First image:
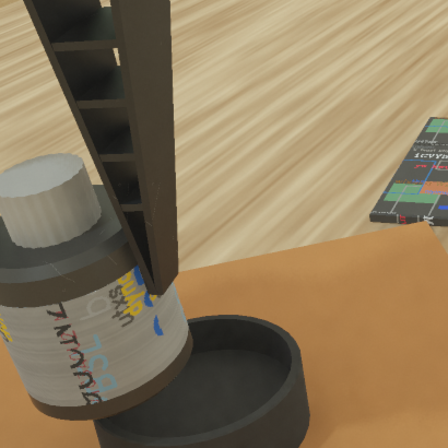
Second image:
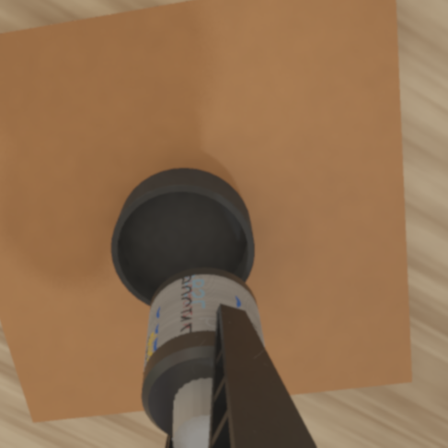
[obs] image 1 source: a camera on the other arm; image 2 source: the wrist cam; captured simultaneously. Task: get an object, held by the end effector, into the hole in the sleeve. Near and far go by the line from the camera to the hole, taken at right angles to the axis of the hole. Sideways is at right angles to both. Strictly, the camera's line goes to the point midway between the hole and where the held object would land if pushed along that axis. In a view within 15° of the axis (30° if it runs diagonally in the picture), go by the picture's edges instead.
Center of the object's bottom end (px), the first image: (115, 370)
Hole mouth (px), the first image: (197, 373)
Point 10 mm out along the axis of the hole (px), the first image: (190, 339)
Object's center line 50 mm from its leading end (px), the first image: (41, 183)
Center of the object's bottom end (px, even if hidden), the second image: (203, 309)
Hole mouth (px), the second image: (182, 252)
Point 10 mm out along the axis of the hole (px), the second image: (180, 267)
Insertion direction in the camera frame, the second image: [0.04, -0.33, 0.94]
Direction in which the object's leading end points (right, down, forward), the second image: [0.00, -0.41, 0.91]
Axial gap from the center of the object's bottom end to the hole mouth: 9.6 mm
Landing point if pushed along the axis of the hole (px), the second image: (203, 293)
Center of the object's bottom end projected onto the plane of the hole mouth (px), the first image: (124, 403)
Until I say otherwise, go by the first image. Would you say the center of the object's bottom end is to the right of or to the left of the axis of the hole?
Left
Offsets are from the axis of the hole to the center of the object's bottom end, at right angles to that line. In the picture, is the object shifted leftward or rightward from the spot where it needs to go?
It's shifted leftward.
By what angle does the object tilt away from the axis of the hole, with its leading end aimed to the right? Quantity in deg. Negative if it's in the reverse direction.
+5
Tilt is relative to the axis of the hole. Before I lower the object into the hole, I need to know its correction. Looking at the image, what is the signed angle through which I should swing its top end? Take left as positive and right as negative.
-5°
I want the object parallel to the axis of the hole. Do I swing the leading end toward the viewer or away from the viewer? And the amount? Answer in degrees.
Toward, 1°
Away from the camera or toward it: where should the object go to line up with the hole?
Away from it
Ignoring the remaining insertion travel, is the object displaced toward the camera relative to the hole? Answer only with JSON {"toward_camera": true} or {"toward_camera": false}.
{"toward_camera": true}
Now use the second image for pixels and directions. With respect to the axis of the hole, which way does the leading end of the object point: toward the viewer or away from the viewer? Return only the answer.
Toward
